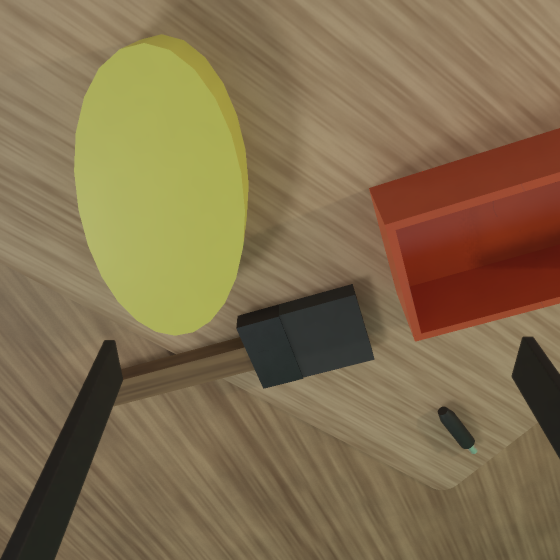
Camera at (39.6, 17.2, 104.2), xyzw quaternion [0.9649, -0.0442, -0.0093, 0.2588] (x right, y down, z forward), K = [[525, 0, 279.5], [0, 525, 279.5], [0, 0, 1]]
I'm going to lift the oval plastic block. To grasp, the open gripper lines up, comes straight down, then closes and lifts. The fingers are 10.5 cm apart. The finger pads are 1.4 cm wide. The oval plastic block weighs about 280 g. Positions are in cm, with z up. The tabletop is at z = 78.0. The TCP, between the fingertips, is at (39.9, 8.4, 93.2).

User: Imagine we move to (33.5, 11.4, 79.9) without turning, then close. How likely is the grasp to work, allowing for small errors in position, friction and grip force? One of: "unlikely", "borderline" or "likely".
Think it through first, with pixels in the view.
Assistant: Open fingertips: (42, 136) and (270, 134)
Their height above the table: 1.9 cm
Way in: clear.
The fingers overlap it by 1.8 cm from their tips.
Width at the pads: 7.1 cm
Once gripped, the pads press on it about 15° from head-on.
Weight: about 280 g
Center of mass: (168, 196), 3.0 cm horizontally from the middle of where it's gripped
The pads can hold that.
Answer: likely

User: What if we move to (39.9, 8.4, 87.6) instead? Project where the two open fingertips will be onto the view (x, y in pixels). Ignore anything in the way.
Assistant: (160, 260) and (454, 258)

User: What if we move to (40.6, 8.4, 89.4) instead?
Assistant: (170, 285) and (492, 282)

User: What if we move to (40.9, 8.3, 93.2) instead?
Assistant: (157, 357) and (553, 353)

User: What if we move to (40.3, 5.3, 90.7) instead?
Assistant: (171, 383) and (485, 381)

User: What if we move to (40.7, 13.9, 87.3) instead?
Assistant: (151, 97) and (490, 94)

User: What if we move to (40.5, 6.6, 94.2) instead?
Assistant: (146, 435) and (543, 431)

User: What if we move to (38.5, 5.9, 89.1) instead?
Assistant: (128, 344) and (422, 342)
